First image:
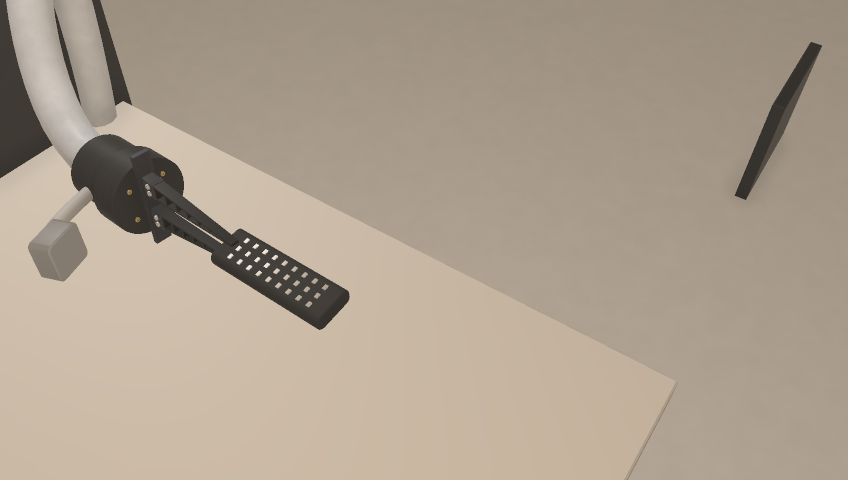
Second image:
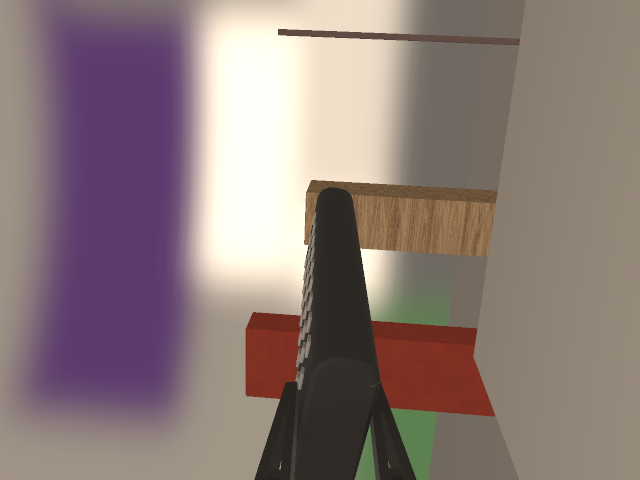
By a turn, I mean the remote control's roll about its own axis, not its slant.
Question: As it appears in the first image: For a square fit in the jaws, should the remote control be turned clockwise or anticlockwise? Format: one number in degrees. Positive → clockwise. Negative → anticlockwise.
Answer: 12

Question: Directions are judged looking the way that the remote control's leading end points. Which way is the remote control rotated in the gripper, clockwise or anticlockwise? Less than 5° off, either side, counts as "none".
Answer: clockwise

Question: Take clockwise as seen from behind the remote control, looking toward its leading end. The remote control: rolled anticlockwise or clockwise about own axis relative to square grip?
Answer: clockwise

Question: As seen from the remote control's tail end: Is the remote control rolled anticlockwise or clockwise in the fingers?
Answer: clockwise
